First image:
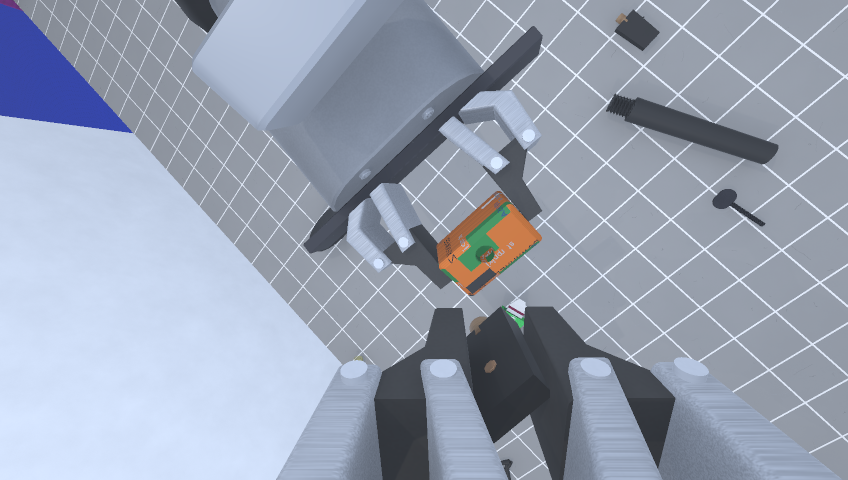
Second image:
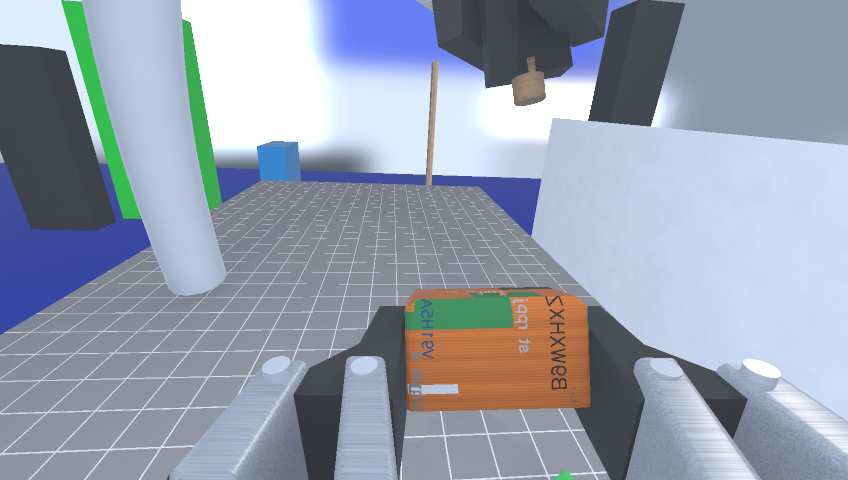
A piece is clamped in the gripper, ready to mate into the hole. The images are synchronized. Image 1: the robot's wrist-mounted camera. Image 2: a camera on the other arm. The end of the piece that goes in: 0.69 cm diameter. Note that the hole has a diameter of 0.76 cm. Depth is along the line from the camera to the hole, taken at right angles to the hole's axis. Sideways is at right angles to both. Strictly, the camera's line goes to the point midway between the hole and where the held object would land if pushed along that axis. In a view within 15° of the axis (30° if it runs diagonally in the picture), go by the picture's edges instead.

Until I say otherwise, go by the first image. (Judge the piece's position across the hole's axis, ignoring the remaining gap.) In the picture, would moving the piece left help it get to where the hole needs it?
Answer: No
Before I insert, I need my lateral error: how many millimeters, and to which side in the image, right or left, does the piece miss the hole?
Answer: 9.2 mm, left
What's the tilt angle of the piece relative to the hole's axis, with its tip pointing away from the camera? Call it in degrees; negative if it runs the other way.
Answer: 10.4
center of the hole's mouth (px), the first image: [485, 254]
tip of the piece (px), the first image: [481, 327]
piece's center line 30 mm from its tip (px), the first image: [507, 394]
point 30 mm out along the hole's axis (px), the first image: [502, 294]
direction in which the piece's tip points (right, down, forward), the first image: [-0.01, -0.20, 0.98]
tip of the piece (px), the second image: [530, 102]
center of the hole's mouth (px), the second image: [494, 293]
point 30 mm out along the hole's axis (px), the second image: [491, 165]
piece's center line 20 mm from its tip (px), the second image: [519, 7]
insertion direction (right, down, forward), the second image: [0.02, 1.00, -0.02]
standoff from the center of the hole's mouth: 43.2 mm
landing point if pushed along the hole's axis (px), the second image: [535, 294]
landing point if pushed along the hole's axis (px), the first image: [463, 260]
